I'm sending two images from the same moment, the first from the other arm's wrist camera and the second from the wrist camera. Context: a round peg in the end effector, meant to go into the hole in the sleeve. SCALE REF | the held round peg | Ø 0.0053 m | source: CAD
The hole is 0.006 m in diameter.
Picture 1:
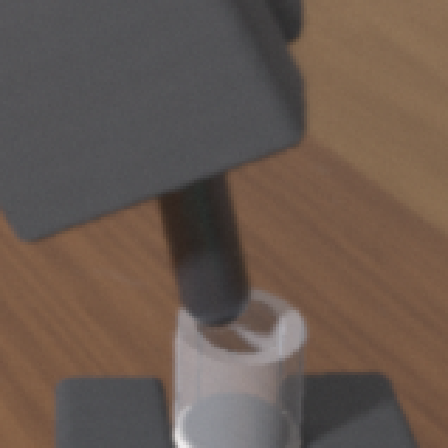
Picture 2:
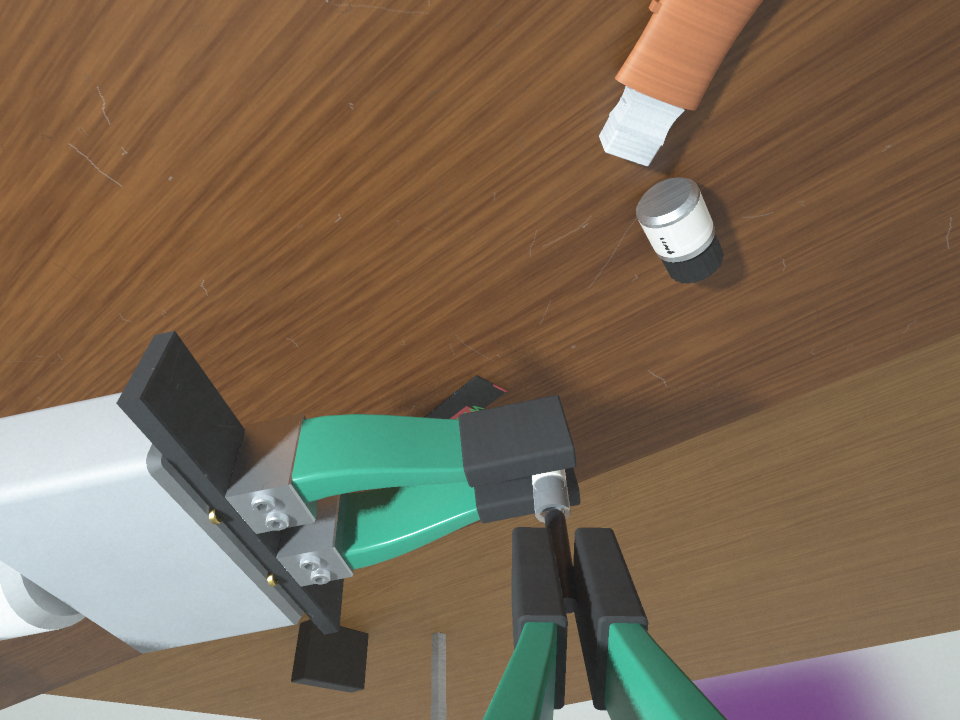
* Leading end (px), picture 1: [220, 318]
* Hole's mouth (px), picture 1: [241, 325]
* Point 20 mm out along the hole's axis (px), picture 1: [250, 75]
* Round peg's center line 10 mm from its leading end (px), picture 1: [194, 199]
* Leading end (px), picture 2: [554, 511]
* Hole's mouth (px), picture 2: [552, 513]
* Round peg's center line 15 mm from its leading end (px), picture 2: [560, 559]
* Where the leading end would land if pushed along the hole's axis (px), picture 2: [553, 510]
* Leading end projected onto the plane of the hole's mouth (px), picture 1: [220, 321]
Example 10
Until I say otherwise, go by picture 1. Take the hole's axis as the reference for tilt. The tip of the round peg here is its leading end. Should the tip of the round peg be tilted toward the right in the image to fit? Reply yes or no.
no
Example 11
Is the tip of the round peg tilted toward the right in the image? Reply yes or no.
yes
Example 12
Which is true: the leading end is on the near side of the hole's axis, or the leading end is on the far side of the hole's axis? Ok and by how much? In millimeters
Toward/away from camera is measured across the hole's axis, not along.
0.2 mm to the far side
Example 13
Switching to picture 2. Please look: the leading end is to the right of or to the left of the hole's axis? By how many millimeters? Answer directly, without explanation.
0.4 mm right
